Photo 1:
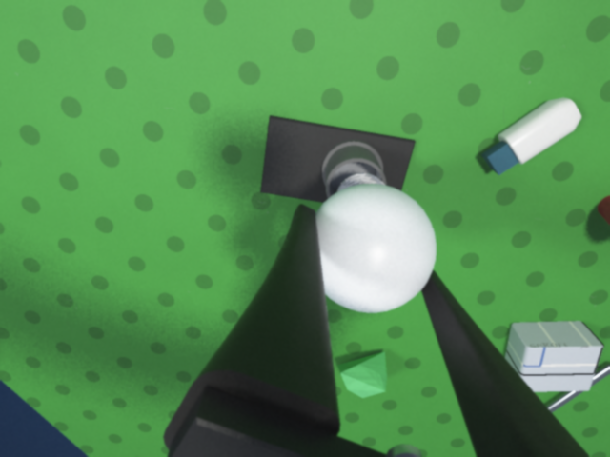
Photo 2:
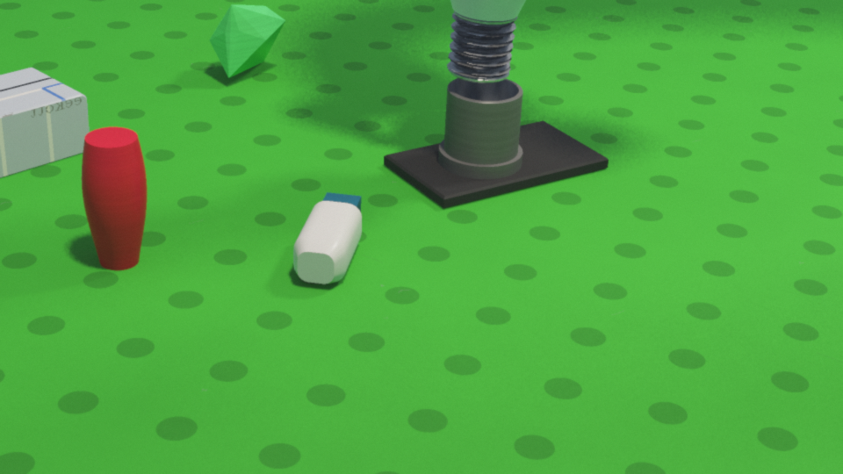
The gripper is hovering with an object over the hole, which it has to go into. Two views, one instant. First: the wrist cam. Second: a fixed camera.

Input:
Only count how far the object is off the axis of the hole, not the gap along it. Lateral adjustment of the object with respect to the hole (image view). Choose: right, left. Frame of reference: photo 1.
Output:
Left
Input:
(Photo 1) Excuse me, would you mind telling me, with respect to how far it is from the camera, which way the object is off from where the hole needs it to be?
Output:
Too far from the camera
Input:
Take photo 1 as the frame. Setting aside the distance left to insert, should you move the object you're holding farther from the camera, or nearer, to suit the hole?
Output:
Nearer
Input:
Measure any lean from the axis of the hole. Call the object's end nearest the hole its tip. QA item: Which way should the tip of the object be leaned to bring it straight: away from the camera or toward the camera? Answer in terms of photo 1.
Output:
The tip should be leaned 2° toward the camera.
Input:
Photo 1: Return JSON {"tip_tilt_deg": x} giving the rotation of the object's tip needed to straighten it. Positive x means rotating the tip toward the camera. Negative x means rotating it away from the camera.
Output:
{"tip_tilt_deg": 2}
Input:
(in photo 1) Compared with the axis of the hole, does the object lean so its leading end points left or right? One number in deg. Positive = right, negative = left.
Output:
2
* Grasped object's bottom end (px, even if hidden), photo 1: (361, 196)
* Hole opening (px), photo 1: (356, 188)
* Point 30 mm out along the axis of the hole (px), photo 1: (361, 211)
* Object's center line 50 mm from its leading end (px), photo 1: (368, 241)
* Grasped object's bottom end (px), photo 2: (478, 72)
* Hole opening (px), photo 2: (485, 88)
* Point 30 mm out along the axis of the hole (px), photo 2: (490, 17)
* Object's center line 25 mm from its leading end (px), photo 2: (485, 12)
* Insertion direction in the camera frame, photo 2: [-0.05, 0.88, 0.47]
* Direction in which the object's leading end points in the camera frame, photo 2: [-0.09, 0.89, 0.46]
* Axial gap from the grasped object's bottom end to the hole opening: 7 mm
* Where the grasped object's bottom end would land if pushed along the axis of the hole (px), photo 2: (477, 87)
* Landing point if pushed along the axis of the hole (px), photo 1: (360, 192)
